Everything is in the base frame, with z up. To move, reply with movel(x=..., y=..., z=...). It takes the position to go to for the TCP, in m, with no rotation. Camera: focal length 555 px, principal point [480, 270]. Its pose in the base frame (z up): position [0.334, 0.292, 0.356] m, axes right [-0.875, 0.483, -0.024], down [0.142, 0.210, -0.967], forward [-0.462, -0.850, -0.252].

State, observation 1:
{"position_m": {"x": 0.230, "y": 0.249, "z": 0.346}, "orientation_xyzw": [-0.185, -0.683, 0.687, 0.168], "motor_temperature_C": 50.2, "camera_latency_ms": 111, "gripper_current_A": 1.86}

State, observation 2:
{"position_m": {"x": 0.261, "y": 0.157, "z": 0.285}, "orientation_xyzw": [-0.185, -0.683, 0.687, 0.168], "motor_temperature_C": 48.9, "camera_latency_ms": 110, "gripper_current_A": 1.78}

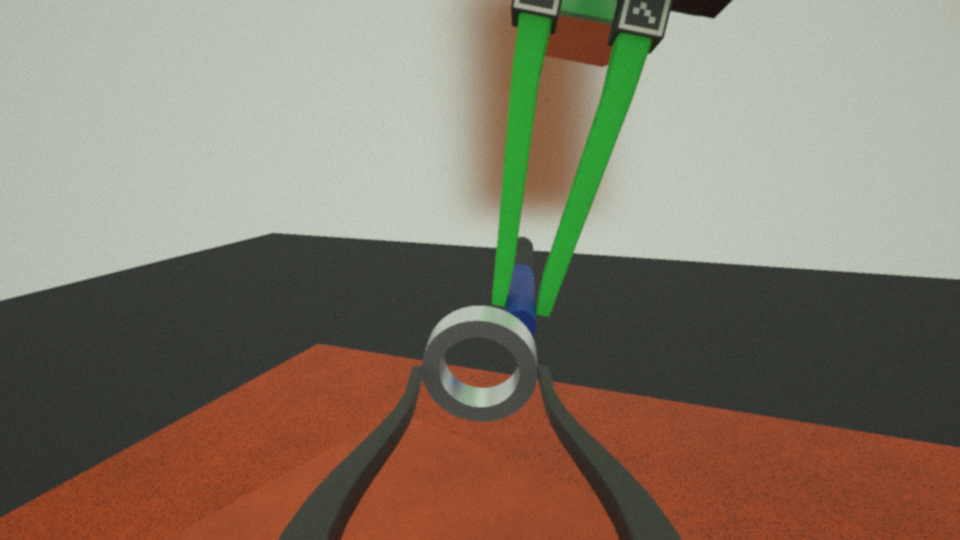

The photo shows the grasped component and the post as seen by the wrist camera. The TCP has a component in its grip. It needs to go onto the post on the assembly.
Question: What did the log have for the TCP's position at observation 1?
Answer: {"x": 0.230, "y": 0.249, "z": 0.346}
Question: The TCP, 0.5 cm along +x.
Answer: movel(x=0.266, y=0.157, z=0.285)
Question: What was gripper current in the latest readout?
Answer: 1.78 A
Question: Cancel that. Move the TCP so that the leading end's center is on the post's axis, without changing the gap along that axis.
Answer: movel(x=0.251, y=0.163, z=0.284)
